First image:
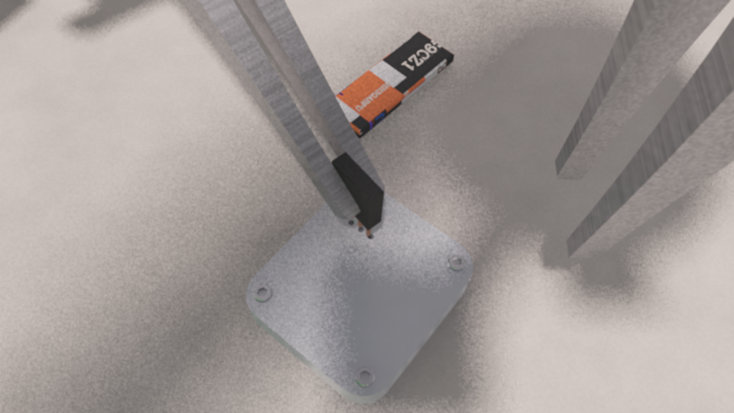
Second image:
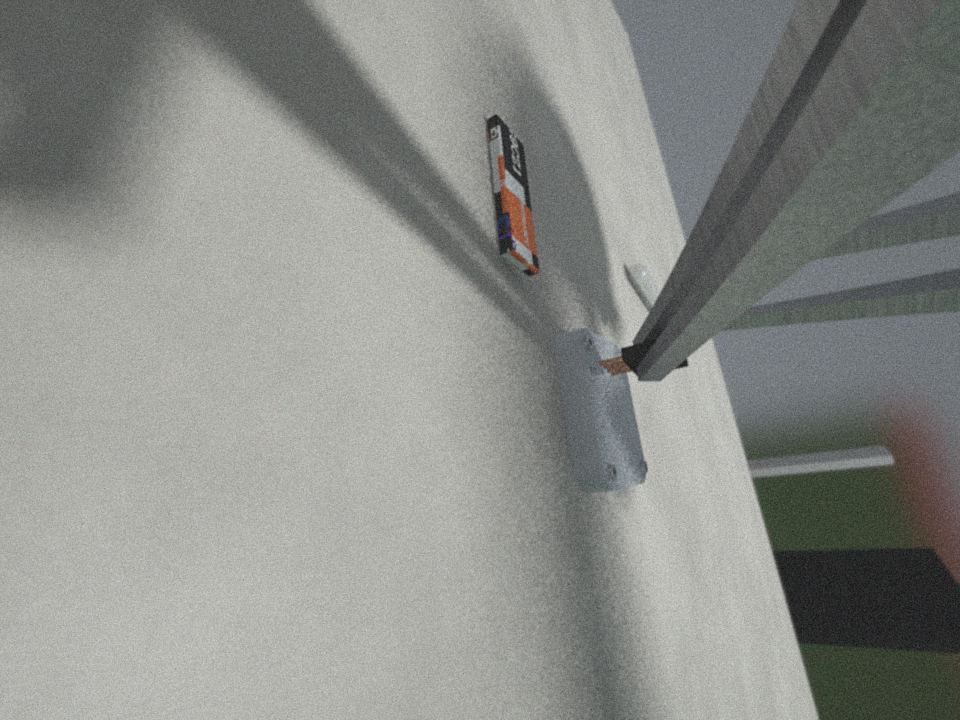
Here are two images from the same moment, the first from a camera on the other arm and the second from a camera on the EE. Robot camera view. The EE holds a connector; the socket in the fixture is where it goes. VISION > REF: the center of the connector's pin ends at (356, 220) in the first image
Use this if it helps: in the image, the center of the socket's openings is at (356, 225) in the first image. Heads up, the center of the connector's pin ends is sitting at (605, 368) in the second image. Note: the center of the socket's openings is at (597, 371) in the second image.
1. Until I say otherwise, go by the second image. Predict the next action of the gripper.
Roll the connector 12° counterclockwise, as seen from its rear end. Then slide it straight in.
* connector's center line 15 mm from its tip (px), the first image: (357, 192)
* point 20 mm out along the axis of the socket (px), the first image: (356, 188)
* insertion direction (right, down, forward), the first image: [-0.01, 0.50, 0.86]
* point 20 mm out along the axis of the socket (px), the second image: (661, 356)
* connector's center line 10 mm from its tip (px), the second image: (637, 361)
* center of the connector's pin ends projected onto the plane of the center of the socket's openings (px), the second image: (597, 370)
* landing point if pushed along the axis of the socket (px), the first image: (356, 225)
